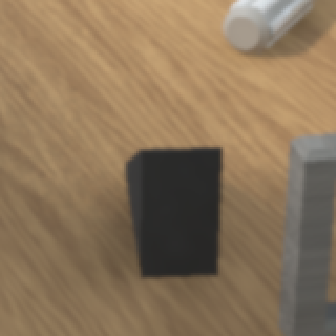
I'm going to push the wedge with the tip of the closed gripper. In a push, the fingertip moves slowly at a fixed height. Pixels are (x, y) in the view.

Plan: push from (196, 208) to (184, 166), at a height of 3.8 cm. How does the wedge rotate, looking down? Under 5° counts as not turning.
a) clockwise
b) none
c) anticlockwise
b

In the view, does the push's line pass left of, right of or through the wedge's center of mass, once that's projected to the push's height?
Through it

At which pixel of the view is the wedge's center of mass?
(172, 195)

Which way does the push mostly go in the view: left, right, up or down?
up
